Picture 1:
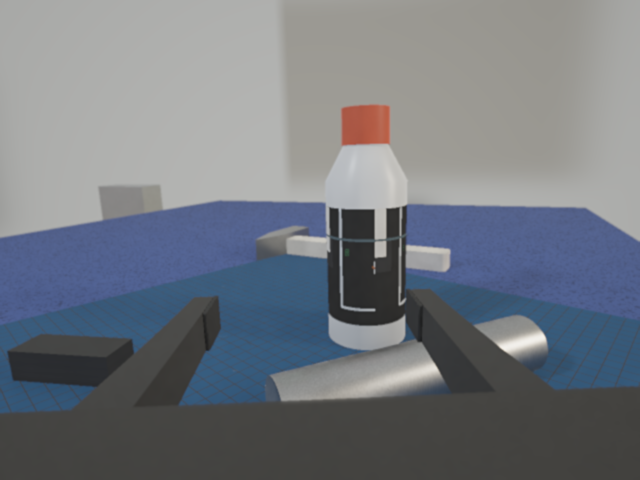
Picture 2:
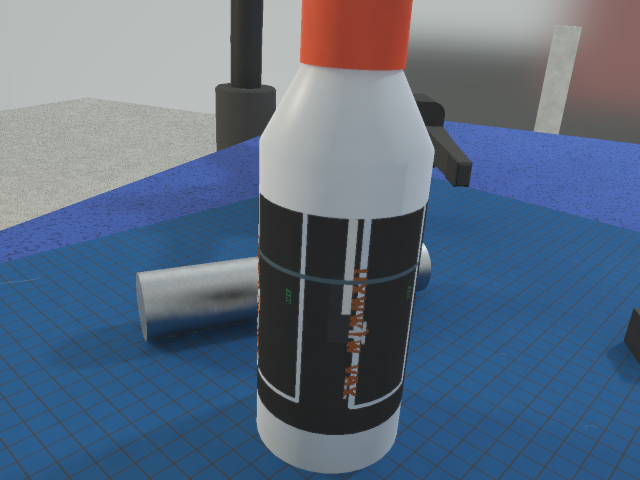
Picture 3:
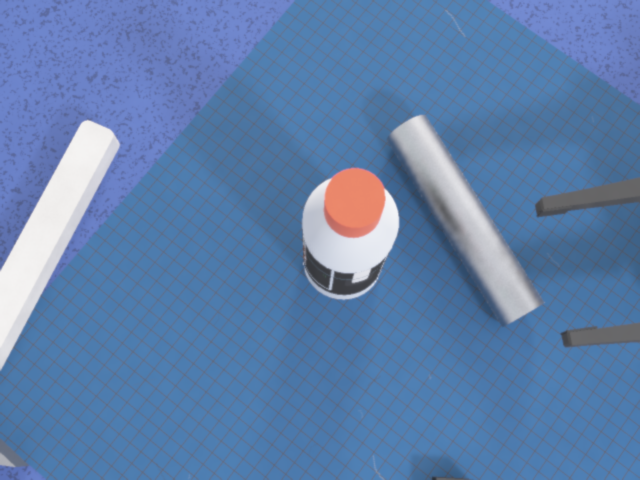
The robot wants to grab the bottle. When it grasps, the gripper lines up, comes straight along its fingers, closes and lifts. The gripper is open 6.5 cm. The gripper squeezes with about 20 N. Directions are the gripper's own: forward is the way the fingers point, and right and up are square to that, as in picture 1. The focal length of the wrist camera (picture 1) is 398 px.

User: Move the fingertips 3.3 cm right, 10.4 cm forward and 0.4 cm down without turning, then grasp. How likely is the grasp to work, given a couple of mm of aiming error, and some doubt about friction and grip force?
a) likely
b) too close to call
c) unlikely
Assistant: a

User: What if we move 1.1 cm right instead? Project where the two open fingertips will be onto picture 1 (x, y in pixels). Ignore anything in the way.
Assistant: [251, 311] and [436, 304]

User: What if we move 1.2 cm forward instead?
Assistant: [226, 300] and [398, 294]
